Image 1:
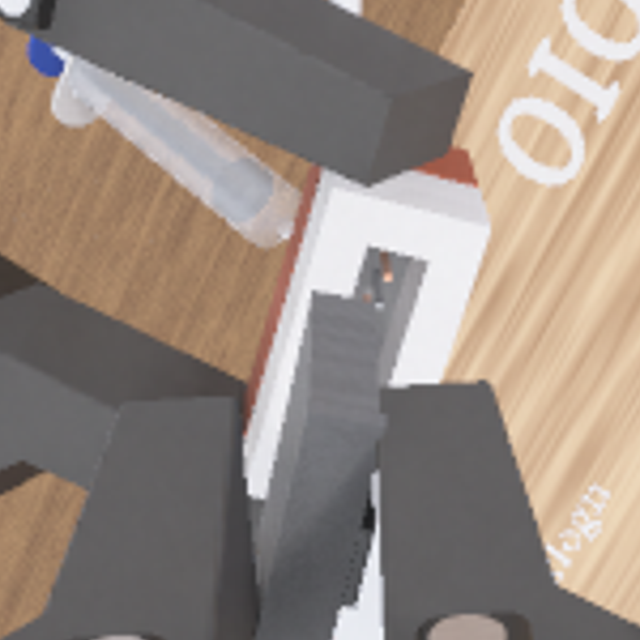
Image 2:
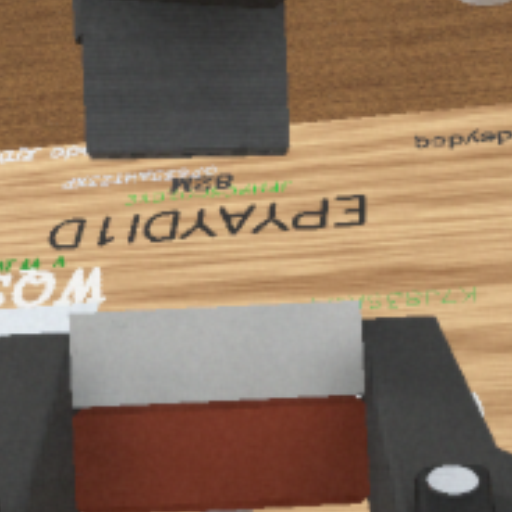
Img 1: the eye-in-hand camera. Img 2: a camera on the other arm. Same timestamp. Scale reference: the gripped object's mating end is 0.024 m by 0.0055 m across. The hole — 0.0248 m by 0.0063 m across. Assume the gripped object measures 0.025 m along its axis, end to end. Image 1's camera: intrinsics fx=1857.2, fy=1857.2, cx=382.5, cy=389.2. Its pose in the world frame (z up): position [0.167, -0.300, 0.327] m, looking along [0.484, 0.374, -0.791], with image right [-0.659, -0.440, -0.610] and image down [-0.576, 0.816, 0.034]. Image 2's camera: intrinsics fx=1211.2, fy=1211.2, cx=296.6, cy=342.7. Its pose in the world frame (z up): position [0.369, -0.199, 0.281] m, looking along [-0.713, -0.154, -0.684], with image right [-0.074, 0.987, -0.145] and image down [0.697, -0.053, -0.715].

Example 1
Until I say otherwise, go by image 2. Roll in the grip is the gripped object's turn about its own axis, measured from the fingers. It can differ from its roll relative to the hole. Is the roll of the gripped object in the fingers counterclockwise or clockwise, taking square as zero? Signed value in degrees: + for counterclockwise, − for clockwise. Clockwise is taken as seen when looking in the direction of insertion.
-16
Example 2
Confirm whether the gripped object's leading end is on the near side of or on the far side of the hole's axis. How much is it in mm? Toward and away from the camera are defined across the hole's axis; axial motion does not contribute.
5.9 mm to the near side
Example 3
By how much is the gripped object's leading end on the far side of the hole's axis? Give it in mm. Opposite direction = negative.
-5.9
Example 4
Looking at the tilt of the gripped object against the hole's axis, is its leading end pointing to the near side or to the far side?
far side
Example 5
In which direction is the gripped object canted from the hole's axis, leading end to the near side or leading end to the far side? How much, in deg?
2 degrees to the far side
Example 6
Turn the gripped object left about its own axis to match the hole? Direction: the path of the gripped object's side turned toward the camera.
yes
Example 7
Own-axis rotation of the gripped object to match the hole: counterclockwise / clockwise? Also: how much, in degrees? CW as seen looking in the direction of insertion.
3 degrees clockwise
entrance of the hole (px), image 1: [363, 365]
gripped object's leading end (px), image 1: [315, 415]
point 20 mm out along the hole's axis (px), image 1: [374, 460]
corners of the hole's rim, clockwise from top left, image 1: [367, 245], [429, 260], [359, 477], [300, 464]
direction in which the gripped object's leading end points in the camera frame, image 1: [-0.02, -0.44, 0.90]
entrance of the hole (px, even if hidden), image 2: [218, 311]
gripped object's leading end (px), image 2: [188, 154]
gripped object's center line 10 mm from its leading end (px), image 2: [185, 71]
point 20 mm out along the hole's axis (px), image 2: [211, 152]
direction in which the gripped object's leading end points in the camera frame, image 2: [0.04, 1.00, -0.01]
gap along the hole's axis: 18.6 mm
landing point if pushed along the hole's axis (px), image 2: [195, 309]
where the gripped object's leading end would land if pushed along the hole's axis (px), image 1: [310, 329]
